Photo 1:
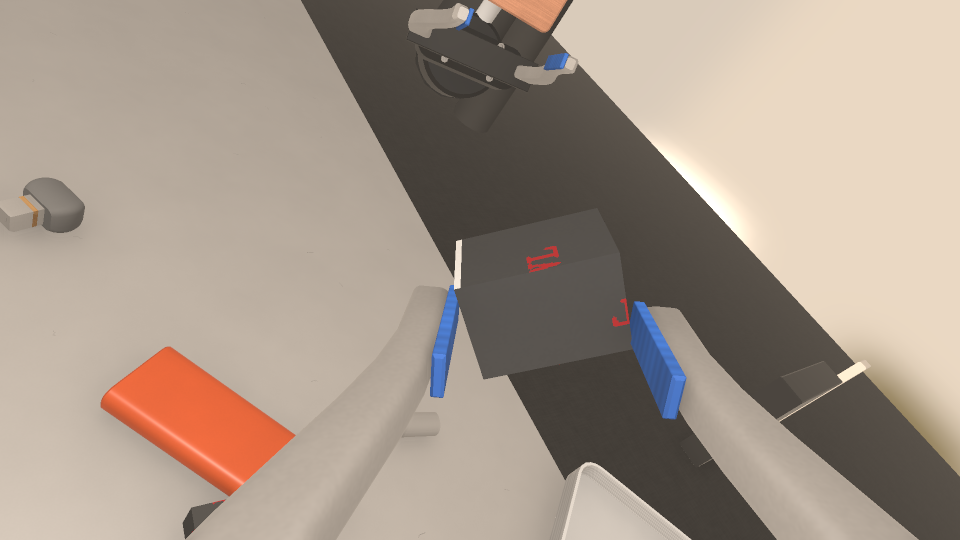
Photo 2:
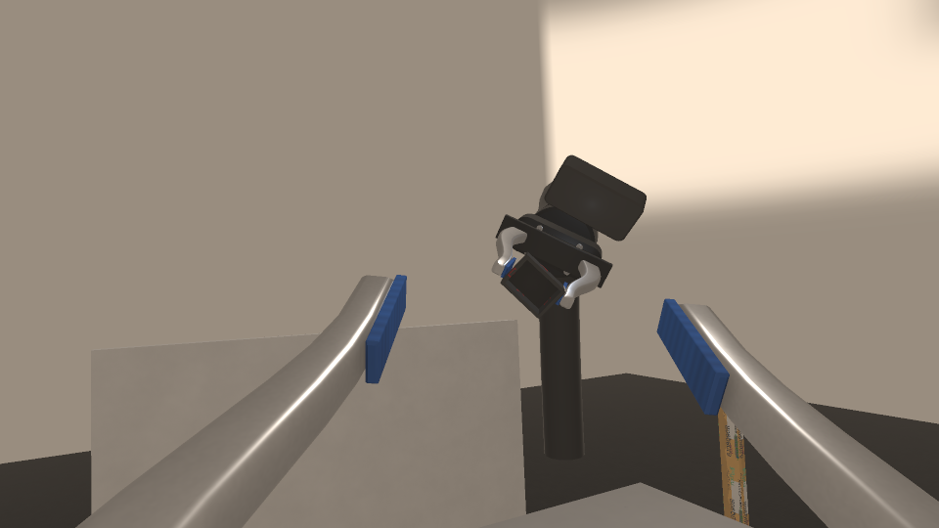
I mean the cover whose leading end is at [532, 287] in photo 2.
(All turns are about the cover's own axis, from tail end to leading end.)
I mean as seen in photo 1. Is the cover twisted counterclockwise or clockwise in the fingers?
counterclockwise
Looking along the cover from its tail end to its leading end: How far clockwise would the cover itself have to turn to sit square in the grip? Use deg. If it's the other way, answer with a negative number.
18
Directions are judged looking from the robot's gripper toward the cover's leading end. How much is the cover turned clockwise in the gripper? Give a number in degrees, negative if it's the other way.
-18
